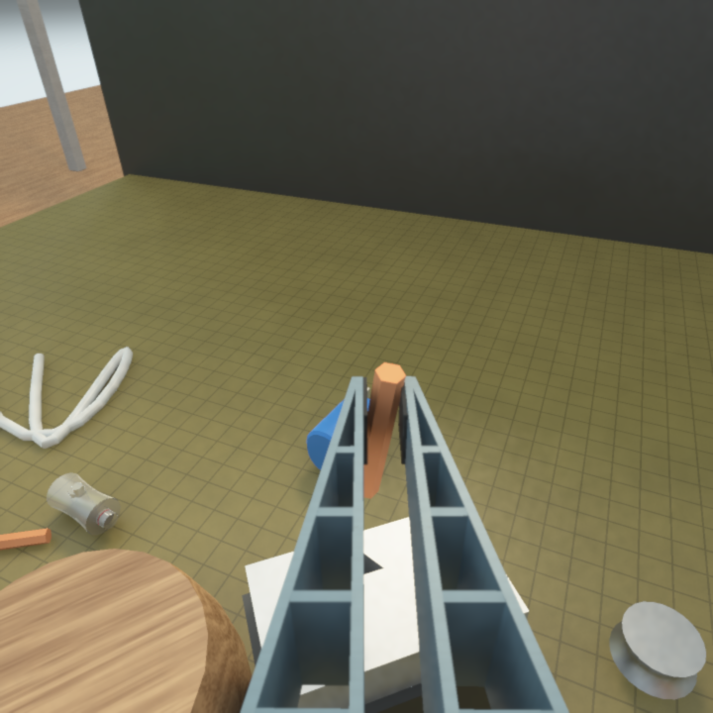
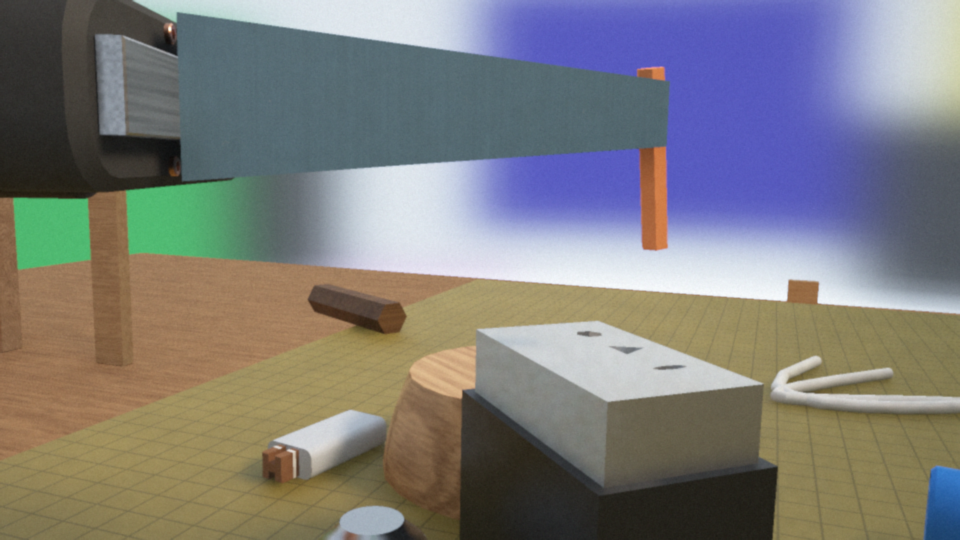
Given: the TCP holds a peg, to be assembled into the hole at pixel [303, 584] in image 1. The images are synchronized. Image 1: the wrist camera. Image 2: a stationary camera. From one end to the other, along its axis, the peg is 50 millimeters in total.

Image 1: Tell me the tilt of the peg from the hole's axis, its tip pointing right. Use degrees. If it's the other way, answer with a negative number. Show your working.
Tip at (366, 488)
50 mm back along its center line: (390, 373)
If it were straight, that would be at (365, 359)
The difference has a component of 22.5 px right
At about 3.83 px/mm, that's 22.5 / 3.83 = 5.9 mm
Its back end leans asin(5.9 / 50) = 7° that way, so its tip points left
Answer: -7

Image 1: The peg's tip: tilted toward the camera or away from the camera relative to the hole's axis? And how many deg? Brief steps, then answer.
Tip at (366, 488)
50 mm back along its center line: (390, 373)
If it were straight, that would be at (365, 359)
The difference has a component of 13.6 px toward the camera
At about 2.31 px/mm, that's 13.6 / 2.31 = 5.9 mm
Its back end leans asin(5.9 / 50) = 7° that way, so its tip points away from the camera
Answer: Away, 7°

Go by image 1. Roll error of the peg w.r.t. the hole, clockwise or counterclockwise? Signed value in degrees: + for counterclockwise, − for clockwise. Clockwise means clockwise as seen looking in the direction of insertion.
2

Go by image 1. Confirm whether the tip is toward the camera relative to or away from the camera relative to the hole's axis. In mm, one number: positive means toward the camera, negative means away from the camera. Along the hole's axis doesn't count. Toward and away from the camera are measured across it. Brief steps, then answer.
Image 1: tip at (366, 488), hole at (303, 584)
Image 2: tip at (654, 247), hole at (589, 333)
Let g be the gap along the axis, d the offset away from image 1's camera, and s the offset to the right in image 1
s ≈ 22.0 mm
In image 1 it looks 24.6 mm out along the axis: 0.54 g + 0.84 d - 0.09 s = 24.6
In image 2 it looks 25.9 mm out along the axis: 0.98 g + 0.06 d - 0.21 s = 25.9
Solving: g = 30.4 mm, d = 12.1 mm
Answer: -12.1

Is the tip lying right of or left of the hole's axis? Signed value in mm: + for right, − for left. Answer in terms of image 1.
22.0

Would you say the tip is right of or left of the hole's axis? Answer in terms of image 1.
Right
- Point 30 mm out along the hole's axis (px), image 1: (296, 526)
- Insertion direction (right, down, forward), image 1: [0.02, 0.82, 0.57]
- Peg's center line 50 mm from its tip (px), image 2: (650, 69)
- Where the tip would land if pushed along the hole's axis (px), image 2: (649, 349)
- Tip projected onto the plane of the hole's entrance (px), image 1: (366, 547)

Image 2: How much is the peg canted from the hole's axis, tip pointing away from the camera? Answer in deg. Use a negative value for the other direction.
9

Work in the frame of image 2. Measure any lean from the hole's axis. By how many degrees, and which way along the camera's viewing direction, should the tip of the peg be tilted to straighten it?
9° toward the camera
